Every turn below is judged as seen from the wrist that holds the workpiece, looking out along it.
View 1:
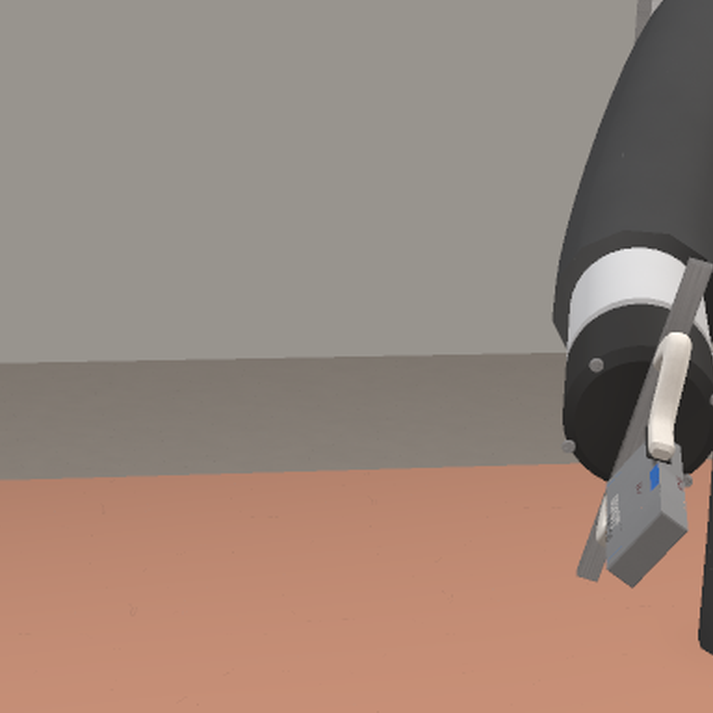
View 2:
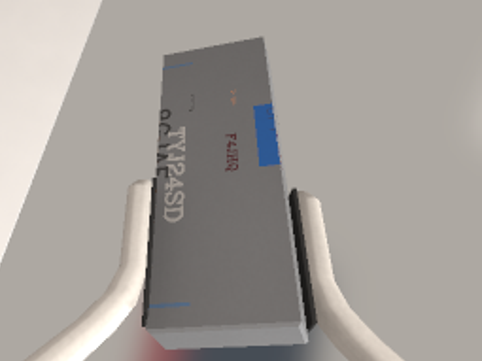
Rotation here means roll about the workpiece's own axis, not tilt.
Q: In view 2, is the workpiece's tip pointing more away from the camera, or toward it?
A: away
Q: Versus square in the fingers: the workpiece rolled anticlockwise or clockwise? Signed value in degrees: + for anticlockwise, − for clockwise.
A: +21
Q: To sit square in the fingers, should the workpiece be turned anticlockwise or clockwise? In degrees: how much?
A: clockwise, 21°
